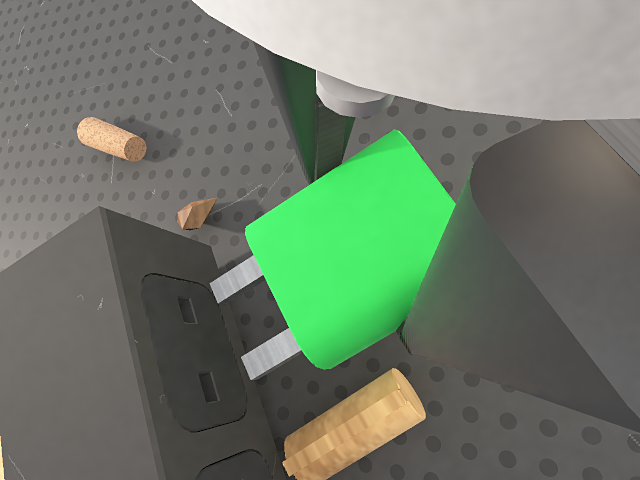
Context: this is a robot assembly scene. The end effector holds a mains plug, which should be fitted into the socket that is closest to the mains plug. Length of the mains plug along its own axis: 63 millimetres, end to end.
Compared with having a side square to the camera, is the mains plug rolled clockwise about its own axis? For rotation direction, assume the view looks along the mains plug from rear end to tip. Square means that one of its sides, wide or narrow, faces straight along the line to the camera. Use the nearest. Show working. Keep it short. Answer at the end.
Across its tip, its midline runs from (211, 285) to (252, 380)
Square to the camera, that would run from (204, 285) to (258, 377)
So it's rolled about 18° clockwise
Final answer: yes
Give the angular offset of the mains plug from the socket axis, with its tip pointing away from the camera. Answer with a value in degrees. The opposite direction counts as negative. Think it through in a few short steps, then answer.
If it were straight, the mains plug would be seen about 61° from end-on
It's seen about 67° from end-on
Its rear end leans 67 - 61 = 6° further from the camera, so its tip points nearer to the camera
Final answer: -6
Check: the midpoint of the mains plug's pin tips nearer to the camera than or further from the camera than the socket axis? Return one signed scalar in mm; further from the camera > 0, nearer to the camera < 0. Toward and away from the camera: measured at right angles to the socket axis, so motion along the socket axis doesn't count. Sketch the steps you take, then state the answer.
Tip at (231, 330), socket at (197, 347)
Gap along the axis ≈ 11.2 mm
Pushed straight in, it lands at (198, 348)
Its miss has a component of 0.3 px nearer to the camera
Scale that way ≈ 2.16 px/mm
Offset = 0.3 / 2.16 = 0.1 mm
Final answer: -0.1
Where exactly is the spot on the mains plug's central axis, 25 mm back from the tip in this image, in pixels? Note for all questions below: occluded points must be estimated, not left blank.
(310, 282)
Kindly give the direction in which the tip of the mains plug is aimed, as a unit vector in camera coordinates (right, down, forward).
[-0.84, 0.53, 0.14]
